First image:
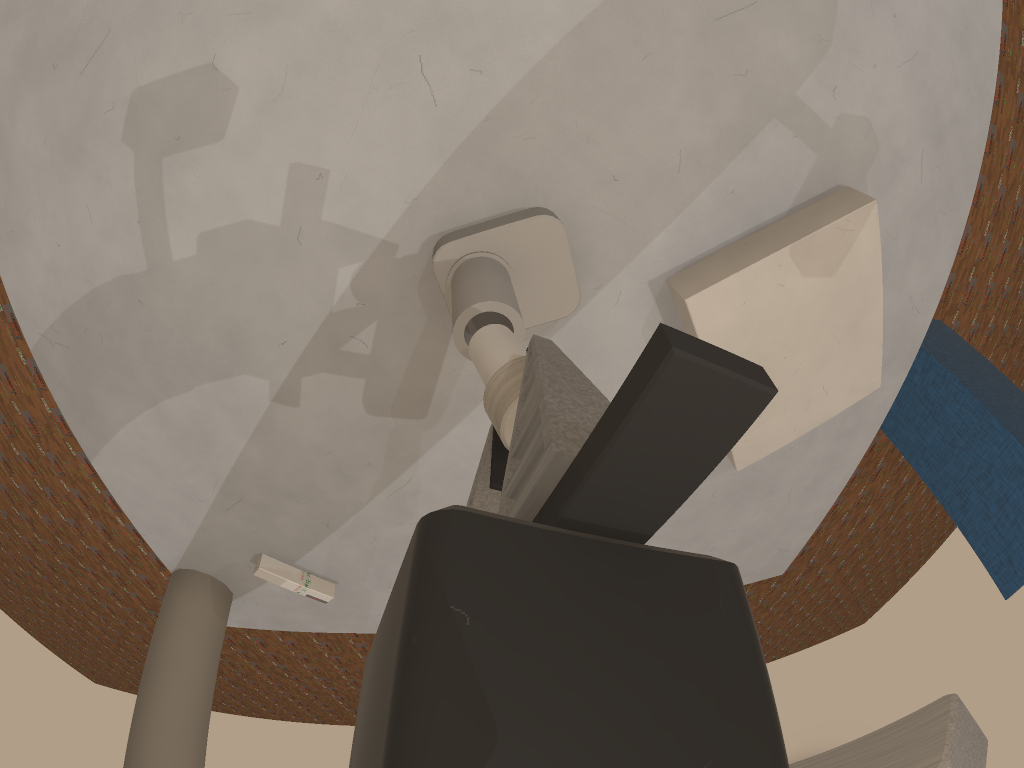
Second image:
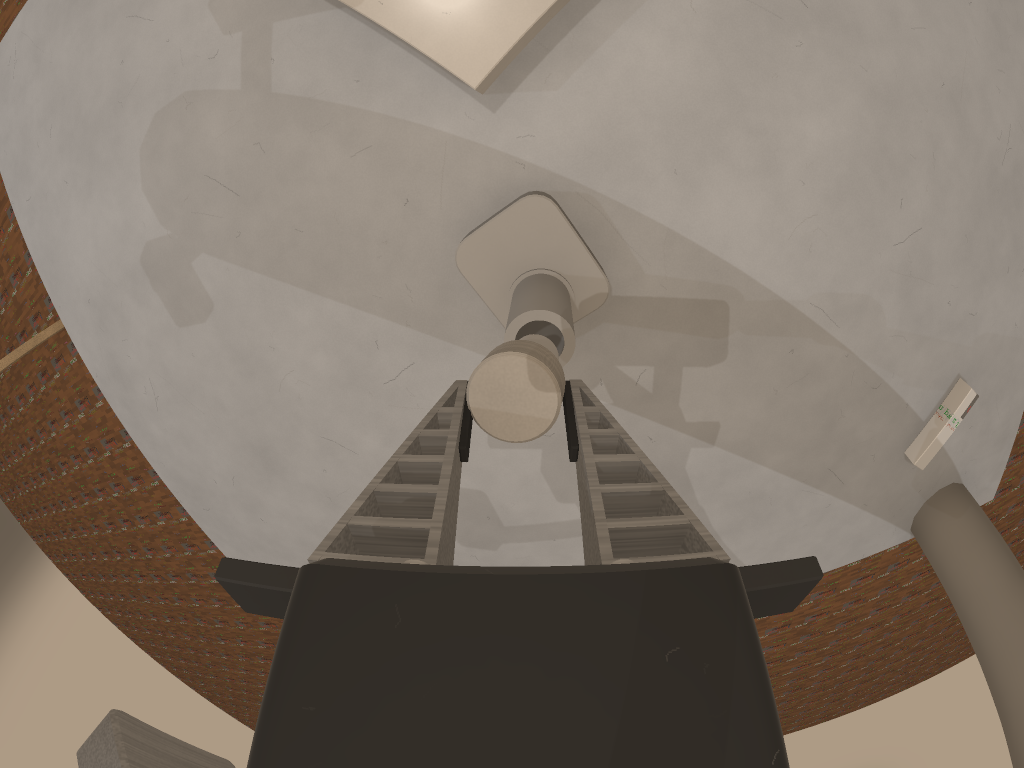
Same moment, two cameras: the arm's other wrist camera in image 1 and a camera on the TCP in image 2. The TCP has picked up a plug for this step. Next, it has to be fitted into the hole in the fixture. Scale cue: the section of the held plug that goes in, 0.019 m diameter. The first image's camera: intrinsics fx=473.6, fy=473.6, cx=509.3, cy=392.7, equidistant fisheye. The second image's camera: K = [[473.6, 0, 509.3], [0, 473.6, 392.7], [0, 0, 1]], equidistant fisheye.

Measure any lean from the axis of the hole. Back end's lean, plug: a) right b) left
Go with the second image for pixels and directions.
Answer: b

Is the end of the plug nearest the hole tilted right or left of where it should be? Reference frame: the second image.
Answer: right

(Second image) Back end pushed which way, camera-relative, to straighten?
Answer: Away from the camera.

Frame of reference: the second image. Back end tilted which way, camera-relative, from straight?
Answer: Toward the camera.

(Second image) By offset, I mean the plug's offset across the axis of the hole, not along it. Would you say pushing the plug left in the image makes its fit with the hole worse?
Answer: Yes

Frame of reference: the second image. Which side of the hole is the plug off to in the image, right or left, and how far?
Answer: Left, 1.5 mm
